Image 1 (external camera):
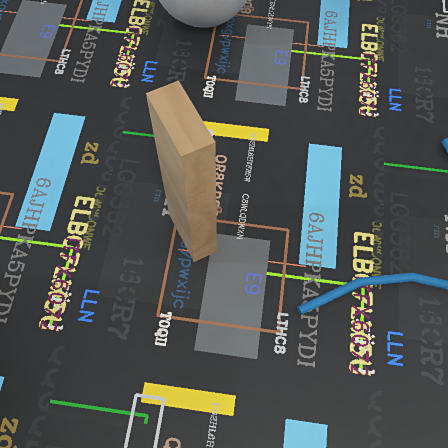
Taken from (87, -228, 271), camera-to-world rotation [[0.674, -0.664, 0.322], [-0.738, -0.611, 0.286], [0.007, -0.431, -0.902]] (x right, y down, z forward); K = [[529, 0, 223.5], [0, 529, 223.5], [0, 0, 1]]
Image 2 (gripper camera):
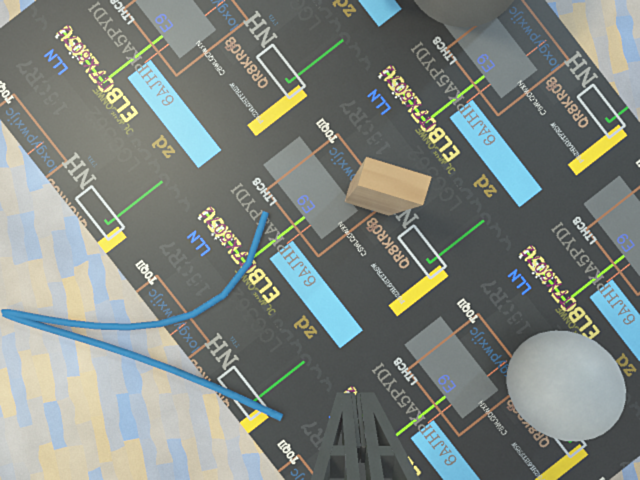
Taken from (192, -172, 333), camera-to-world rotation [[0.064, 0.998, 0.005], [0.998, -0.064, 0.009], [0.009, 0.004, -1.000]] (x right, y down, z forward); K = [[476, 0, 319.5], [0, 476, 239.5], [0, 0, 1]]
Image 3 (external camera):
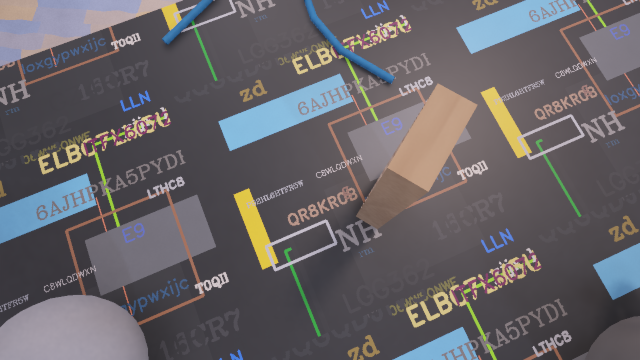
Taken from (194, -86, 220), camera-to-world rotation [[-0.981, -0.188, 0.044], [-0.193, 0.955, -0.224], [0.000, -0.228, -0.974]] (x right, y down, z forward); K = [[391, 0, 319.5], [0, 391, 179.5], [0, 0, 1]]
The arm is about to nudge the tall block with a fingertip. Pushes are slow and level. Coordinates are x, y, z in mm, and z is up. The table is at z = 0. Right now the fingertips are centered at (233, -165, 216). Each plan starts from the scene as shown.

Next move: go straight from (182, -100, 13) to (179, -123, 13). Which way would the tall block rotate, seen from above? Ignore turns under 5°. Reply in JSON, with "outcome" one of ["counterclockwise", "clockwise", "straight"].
{"outcome": "clockwise"}

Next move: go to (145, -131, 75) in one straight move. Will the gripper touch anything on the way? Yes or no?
Yes

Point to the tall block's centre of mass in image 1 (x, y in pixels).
(187, 185)
